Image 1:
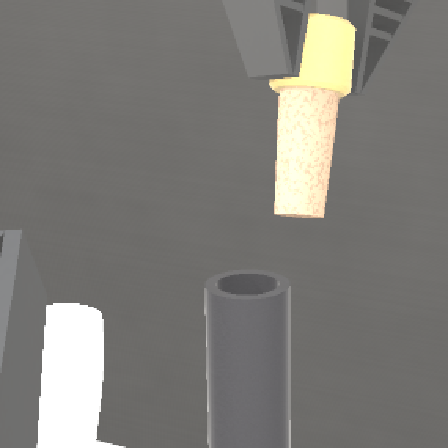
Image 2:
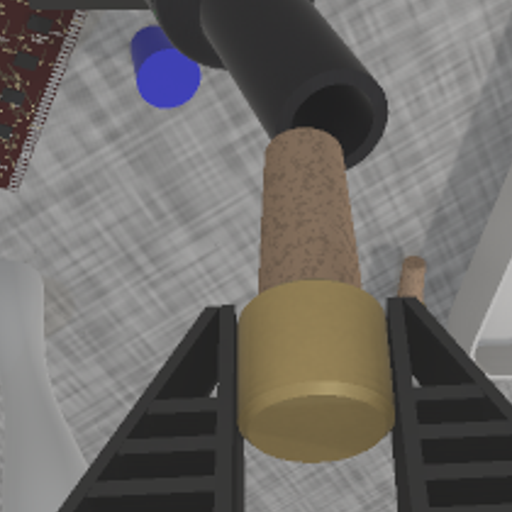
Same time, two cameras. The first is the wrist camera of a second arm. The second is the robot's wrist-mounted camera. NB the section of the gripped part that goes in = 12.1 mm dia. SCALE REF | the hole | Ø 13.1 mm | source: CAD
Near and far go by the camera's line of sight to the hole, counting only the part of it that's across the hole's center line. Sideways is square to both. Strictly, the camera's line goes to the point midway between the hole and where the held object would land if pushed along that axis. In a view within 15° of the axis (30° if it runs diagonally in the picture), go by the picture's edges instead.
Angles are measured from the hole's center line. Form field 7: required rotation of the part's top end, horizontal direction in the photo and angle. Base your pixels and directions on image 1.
Left, 5°

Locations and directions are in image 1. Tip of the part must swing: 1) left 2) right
2

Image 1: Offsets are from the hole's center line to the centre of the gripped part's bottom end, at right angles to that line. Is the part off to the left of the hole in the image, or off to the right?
It's off to the right.

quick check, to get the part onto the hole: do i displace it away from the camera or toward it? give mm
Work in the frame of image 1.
toward the camera, 1.9 mm

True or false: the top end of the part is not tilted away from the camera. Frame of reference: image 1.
False
